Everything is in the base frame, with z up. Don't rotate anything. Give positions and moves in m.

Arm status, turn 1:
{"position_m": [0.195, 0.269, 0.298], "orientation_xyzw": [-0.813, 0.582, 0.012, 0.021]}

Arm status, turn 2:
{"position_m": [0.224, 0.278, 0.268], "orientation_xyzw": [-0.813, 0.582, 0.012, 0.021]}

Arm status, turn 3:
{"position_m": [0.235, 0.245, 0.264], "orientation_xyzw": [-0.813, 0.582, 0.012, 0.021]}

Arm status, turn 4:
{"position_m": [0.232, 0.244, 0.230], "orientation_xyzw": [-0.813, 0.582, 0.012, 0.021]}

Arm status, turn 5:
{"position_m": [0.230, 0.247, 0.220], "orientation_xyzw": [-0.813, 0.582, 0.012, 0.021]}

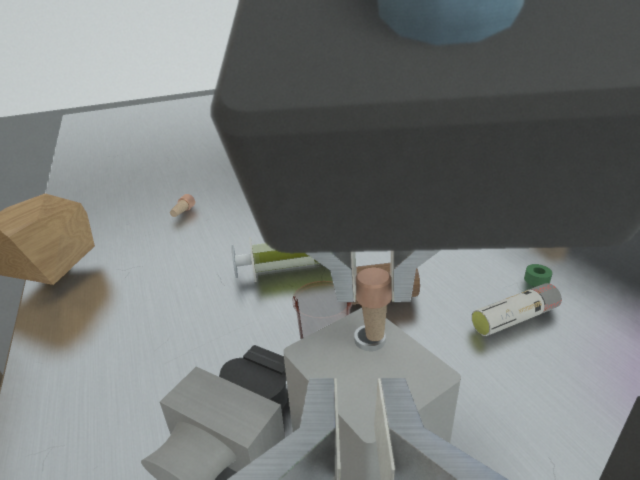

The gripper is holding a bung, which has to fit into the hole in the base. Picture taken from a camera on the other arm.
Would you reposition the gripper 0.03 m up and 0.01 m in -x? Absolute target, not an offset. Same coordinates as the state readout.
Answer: [0.220, 0.247, 0.250]
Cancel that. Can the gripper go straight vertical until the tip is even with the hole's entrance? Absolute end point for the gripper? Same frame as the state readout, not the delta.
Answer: [0.230, 0.247, 0.217]
